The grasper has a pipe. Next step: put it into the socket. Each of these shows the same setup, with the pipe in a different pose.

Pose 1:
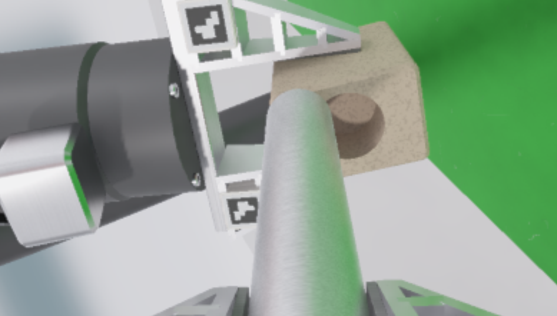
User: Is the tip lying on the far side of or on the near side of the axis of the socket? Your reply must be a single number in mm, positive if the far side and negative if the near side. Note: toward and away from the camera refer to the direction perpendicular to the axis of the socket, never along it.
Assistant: -6.0

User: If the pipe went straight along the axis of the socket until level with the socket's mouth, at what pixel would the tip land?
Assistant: (299, 117)

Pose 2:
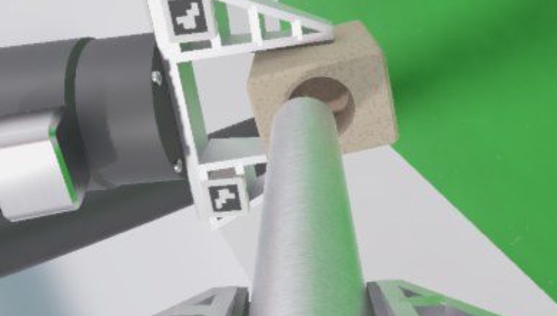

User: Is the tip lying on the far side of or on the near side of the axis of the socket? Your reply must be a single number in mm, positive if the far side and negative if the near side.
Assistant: 0.5

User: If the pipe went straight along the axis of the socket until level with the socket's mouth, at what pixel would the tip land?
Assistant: (302, 113)

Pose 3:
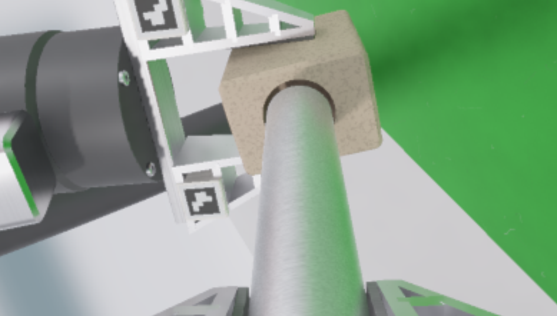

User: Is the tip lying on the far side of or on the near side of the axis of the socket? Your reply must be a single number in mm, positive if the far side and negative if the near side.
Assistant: 0.0

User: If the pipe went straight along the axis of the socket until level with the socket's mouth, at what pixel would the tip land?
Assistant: (299, 114)

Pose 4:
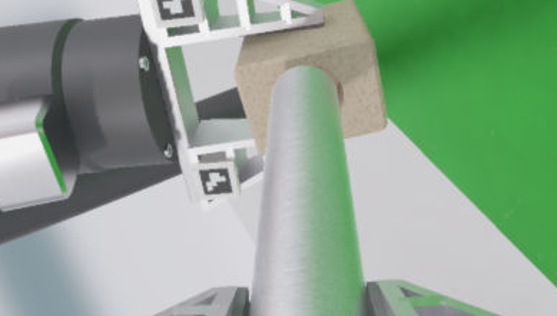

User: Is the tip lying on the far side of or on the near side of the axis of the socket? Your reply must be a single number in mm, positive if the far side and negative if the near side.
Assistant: -6.3

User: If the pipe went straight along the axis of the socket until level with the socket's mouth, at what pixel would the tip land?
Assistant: (303, 80)

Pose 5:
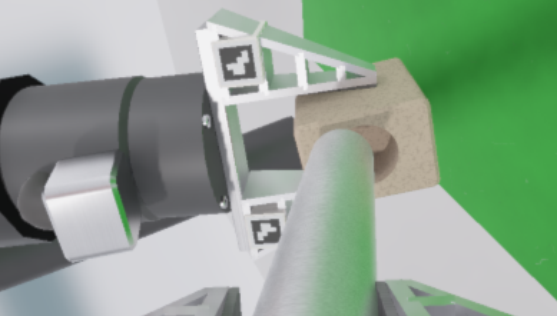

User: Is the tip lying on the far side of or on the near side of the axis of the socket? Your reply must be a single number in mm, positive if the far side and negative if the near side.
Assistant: -7.1

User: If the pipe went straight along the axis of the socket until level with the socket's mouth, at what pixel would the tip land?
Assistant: (338, 142)

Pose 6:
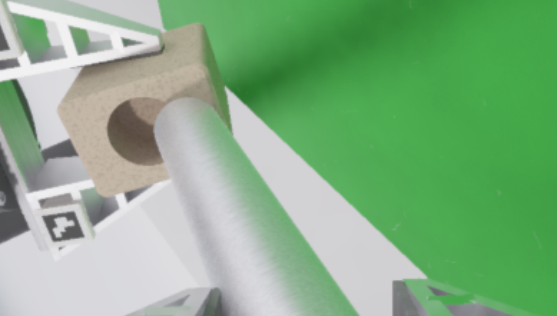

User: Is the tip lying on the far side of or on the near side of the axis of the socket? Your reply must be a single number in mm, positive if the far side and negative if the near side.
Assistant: -4.5

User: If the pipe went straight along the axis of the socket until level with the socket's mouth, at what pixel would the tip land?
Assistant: (188, 124)

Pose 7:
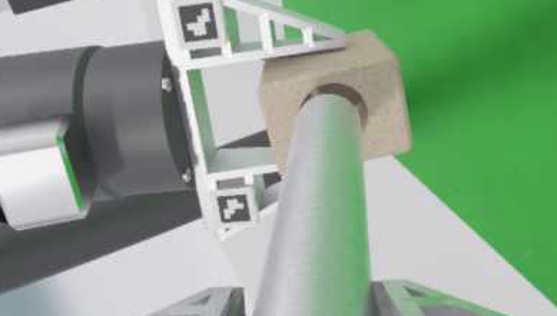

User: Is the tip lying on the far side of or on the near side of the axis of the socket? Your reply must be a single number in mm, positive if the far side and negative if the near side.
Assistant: -1.0

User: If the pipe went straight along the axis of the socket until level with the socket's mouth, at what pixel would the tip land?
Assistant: (326, 115)

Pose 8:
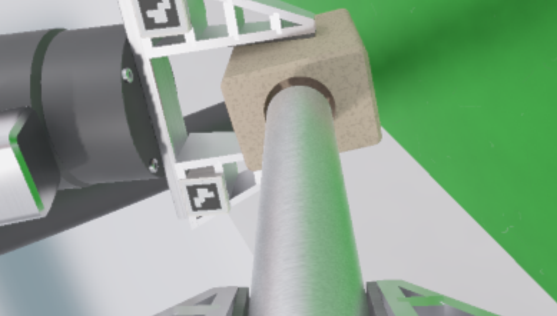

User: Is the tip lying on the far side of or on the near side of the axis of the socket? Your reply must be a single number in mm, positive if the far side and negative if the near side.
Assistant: -0.1

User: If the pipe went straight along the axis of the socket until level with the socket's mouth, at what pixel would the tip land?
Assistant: (298, 110)
